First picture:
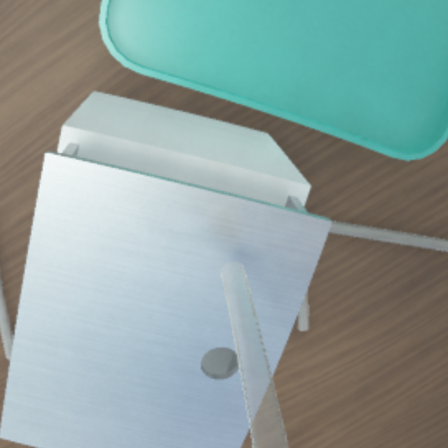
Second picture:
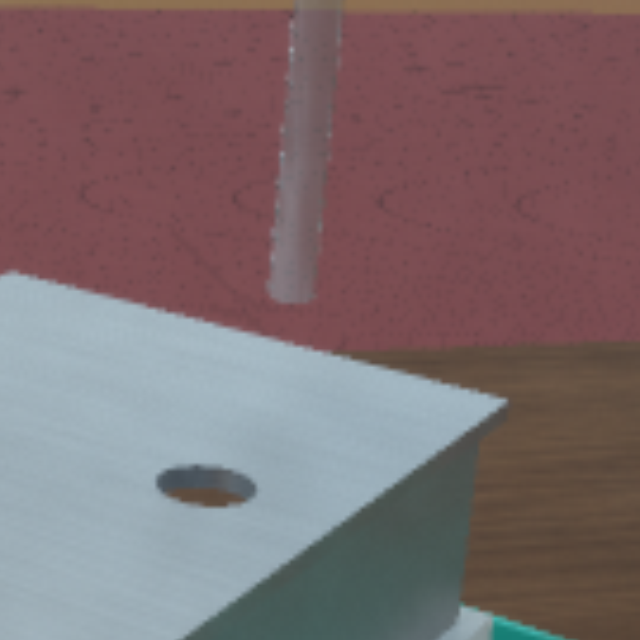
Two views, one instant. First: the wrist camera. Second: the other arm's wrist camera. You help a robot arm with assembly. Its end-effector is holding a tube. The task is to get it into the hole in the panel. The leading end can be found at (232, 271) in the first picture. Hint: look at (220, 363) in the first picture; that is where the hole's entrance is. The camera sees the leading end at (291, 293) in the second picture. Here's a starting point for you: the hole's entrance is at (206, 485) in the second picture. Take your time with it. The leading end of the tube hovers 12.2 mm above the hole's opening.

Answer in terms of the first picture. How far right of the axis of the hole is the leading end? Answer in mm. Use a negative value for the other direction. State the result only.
7.4
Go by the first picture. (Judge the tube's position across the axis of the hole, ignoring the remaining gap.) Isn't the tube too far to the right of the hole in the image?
Yes
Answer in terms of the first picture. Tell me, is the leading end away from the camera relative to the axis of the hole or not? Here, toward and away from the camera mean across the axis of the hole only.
no
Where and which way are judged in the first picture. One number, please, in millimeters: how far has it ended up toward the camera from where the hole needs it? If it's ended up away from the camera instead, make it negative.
+34.1 mm
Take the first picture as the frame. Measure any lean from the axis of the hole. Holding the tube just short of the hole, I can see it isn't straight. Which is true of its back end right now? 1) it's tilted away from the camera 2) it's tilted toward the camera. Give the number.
1
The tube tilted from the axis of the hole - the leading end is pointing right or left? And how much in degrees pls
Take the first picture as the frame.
0°
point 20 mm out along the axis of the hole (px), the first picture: (225, 406)
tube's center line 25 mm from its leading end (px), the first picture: (247, 334)
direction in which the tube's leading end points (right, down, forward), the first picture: [0.05, -0.47, 0.88]
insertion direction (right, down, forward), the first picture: [0.09, -0.36, 0.93]
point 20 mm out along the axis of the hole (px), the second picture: (220, 315)
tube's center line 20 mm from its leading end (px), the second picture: (305, 143)
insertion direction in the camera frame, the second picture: [-0.07, 0.96, 0.29]
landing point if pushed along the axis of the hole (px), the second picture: (282, 385)
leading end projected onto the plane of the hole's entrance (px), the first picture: (228, 251)
